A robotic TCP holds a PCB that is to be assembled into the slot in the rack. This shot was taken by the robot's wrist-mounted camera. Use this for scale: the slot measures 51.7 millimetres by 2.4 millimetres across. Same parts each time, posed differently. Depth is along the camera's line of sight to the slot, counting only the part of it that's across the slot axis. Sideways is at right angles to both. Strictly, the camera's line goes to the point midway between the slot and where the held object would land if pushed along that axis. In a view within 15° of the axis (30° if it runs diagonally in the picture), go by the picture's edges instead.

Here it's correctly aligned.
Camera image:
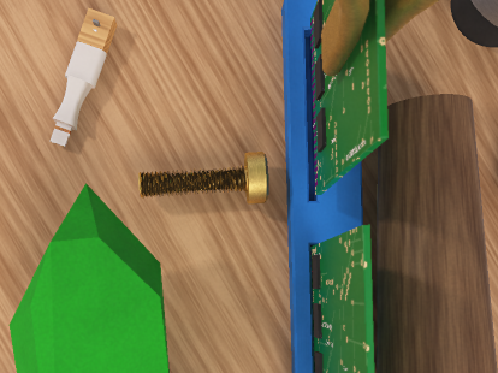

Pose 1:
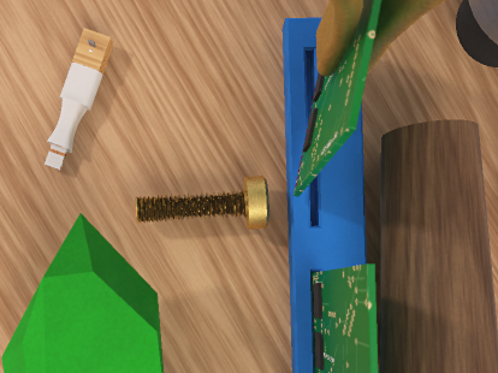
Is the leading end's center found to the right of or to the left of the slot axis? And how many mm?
left, 0.3 mm

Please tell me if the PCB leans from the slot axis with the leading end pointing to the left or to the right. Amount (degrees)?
0°

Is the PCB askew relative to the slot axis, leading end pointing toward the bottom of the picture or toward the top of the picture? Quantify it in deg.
down, 2°

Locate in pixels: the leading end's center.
[313, 110]

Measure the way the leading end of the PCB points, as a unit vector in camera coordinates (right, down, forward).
[-0.01, 0.04, 1.00]

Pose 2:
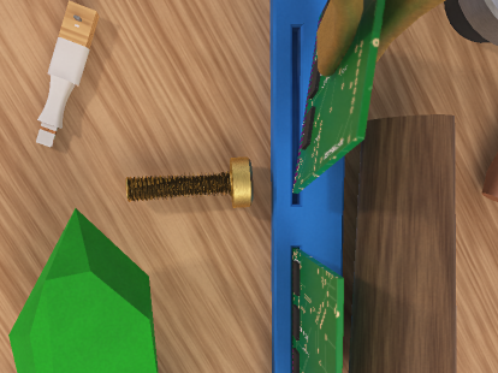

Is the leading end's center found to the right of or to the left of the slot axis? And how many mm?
right, 2.0 mm

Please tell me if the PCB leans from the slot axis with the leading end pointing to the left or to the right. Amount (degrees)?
left, 1°

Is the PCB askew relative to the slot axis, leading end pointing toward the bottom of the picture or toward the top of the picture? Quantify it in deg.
down, 10°

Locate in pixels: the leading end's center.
[308, 106]

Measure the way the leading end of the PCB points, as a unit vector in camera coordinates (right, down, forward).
[-0.04, -0.01, 1.00]

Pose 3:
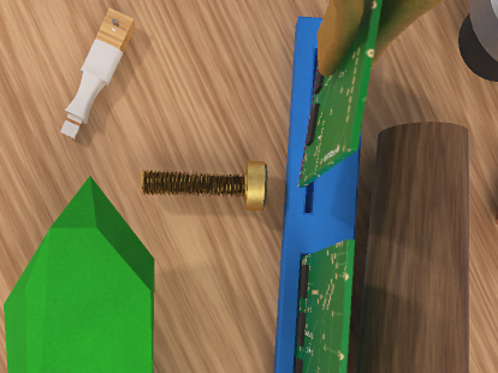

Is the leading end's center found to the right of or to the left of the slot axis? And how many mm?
left, 4.5 mm

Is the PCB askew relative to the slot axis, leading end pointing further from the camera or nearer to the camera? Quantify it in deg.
further, 4°

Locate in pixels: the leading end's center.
[314, 99]

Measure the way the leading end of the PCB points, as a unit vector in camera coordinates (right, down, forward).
[0.00, -0.06, 1.00]

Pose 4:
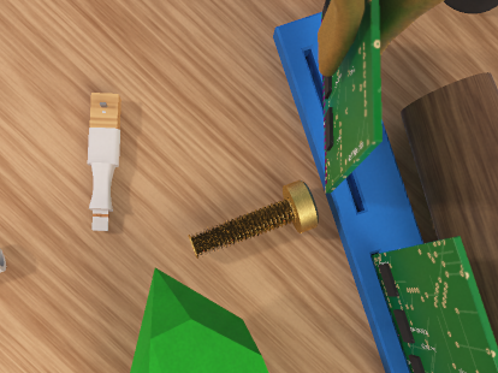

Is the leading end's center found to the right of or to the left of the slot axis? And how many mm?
left, 4.2 mm

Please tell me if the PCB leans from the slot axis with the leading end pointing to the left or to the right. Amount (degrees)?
right, 4°

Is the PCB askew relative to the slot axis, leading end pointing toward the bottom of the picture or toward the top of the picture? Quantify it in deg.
up, 1°

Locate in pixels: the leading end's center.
[325, 105]

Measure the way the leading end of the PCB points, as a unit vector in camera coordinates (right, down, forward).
[0.06, -0.01, 1.00]
